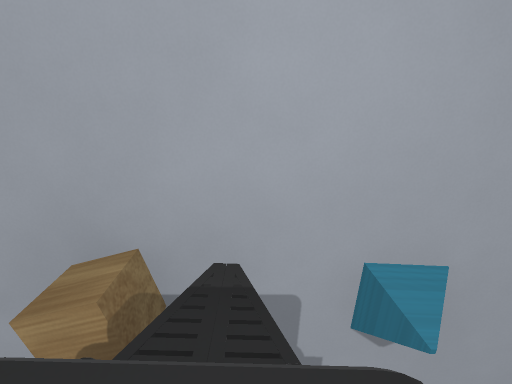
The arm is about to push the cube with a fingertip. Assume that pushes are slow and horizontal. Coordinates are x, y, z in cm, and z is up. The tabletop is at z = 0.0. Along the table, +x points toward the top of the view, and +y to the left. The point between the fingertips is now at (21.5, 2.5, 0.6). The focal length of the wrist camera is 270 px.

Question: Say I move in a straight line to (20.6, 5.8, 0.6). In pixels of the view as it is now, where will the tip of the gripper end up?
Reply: (138, 291)

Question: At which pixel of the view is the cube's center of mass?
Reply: (101, 313)

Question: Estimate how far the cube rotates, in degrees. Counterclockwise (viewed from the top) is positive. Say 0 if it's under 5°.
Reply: 0
